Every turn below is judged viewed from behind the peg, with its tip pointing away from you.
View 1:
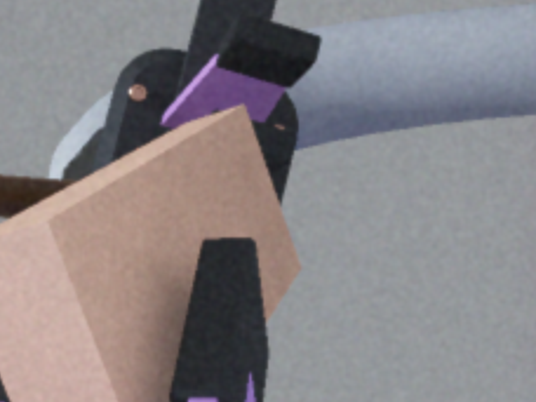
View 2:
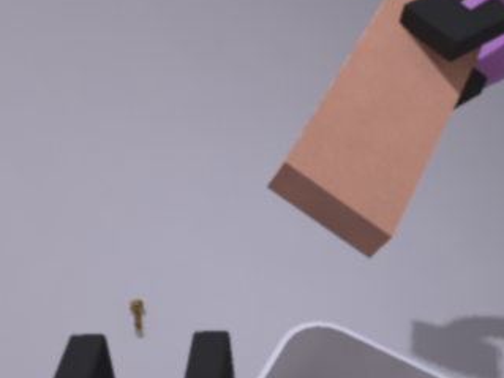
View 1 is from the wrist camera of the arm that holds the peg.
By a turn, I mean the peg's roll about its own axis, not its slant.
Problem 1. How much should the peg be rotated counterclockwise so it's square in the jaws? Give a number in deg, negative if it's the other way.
-16

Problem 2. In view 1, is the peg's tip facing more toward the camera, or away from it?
away
